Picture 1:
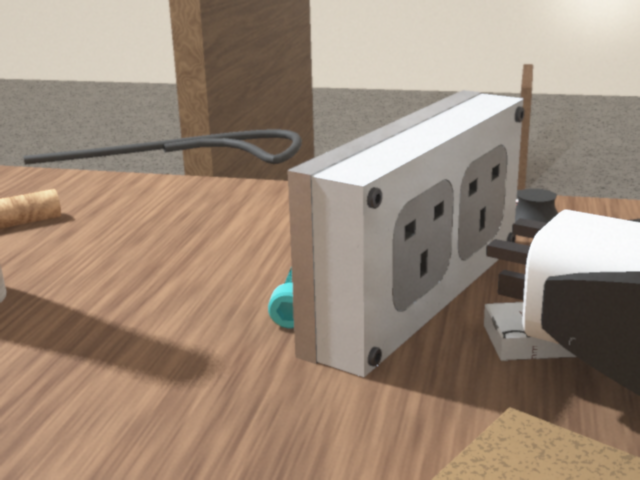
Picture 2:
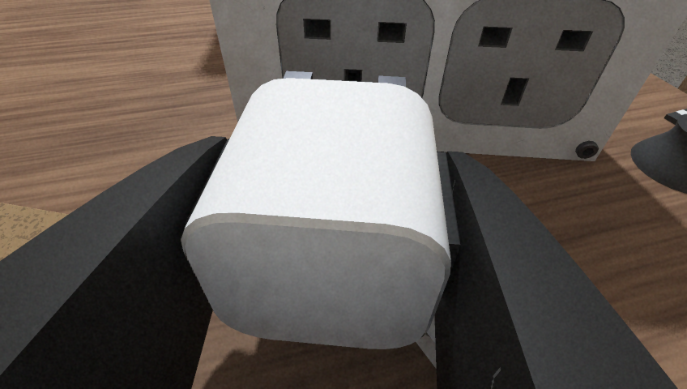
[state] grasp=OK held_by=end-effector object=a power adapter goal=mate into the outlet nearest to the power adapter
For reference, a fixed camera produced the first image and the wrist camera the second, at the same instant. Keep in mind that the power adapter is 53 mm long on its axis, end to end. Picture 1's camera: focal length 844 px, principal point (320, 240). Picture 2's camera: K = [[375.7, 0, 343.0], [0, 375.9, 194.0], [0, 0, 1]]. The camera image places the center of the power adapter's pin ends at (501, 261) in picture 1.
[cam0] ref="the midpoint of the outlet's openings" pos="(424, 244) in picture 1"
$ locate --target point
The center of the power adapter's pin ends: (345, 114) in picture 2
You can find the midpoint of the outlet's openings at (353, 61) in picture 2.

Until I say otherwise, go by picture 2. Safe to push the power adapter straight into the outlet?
Yes. It's lined up and straight, so guide it straight in.

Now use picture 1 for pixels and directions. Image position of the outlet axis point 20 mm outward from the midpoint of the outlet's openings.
(475, 256)

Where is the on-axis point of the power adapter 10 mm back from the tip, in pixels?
(529, 268)

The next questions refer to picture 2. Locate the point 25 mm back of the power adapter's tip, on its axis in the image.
(334, 180)

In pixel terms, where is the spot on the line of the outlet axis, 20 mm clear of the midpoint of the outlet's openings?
(348, 95)

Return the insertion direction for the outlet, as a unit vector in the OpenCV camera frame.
[0.09, -0.71, 0.70]

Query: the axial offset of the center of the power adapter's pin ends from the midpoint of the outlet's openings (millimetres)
29.4

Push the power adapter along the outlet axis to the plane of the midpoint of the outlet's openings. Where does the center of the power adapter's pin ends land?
(353, 61)

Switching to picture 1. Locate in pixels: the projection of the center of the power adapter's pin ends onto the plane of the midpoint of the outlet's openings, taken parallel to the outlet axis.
(424, 244)
